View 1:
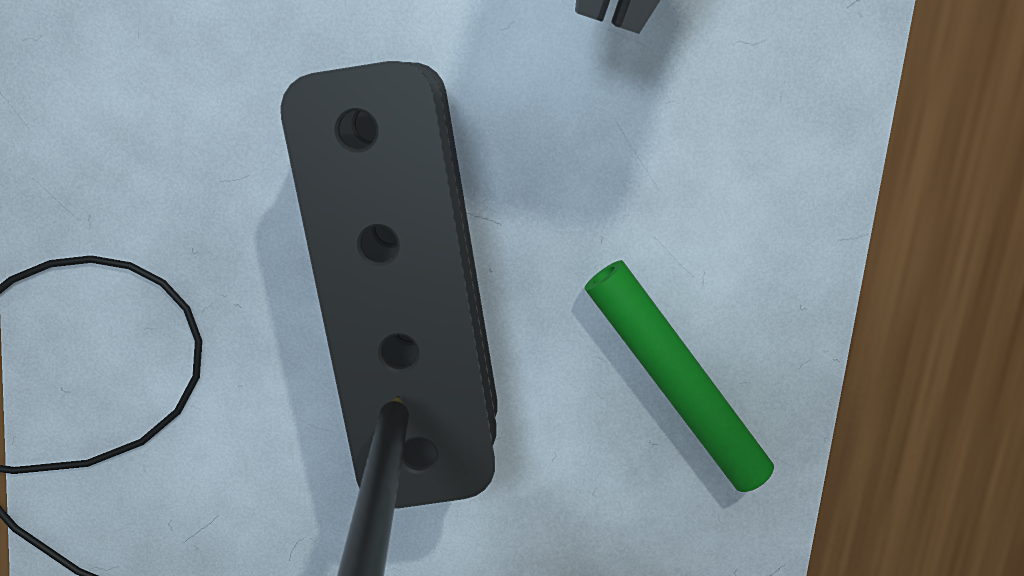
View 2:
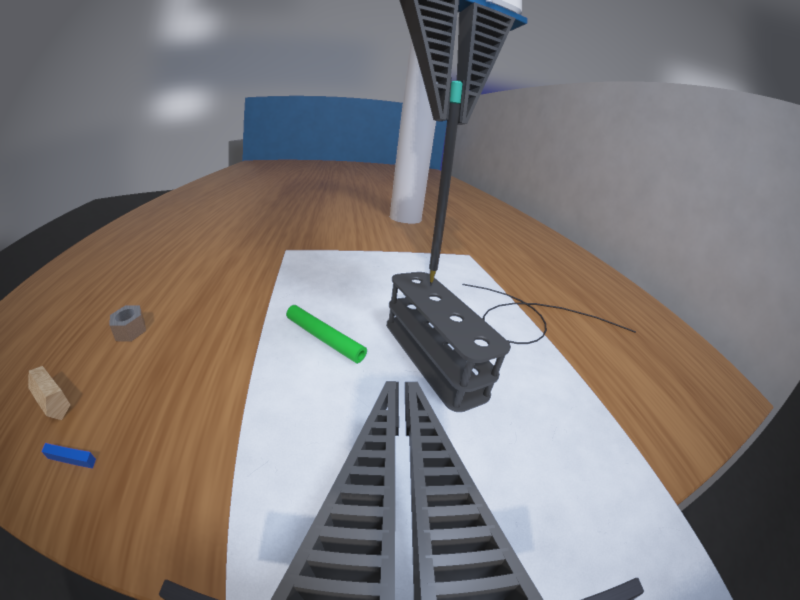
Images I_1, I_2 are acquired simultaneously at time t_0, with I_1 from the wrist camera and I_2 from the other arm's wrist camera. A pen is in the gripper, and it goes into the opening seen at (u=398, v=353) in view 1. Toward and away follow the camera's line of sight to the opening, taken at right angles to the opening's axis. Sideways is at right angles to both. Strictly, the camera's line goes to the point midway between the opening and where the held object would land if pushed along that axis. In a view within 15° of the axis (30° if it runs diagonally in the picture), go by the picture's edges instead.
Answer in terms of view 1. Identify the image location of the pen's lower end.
(397, 397)
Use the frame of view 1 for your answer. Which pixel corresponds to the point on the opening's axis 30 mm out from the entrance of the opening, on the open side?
(382, 393)
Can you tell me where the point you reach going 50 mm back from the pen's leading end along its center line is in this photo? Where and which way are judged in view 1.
(383, 468)
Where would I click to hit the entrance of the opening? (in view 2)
(435, 296)
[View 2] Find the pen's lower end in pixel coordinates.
(430, 285)
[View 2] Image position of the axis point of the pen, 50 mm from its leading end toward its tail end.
(439, 224)
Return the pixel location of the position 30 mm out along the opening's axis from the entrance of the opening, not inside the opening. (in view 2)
(442, 259)
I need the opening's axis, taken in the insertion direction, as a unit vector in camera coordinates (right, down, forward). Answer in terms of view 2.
[-0.12, 0.86, 0.49]
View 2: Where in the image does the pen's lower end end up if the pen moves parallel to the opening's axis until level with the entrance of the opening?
(430, 289)
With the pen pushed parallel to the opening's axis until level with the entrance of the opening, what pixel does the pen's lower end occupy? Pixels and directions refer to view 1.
(399, 392)
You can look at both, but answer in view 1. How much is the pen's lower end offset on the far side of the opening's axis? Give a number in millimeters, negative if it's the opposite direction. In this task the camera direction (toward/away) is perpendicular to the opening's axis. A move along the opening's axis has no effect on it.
10.0
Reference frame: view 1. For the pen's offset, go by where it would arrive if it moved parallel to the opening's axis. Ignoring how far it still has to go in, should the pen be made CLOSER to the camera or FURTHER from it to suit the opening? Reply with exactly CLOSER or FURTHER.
CLOSER
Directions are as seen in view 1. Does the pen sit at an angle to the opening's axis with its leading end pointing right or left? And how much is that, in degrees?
Left, 2°
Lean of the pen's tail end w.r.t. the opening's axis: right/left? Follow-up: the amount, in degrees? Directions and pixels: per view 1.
Right, 2°
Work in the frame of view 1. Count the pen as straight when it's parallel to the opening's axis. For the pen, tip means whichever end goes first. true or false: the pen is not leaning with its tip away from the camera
false
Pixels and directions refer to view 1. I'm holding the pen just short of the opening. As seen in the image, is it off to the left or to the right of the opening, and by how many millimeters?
To the right, 3.7 mm
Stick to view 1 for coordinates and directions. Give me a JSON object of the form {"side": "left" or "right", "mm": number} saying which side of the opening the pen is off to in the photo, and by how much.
{"side": "right", "mm": 3.7}
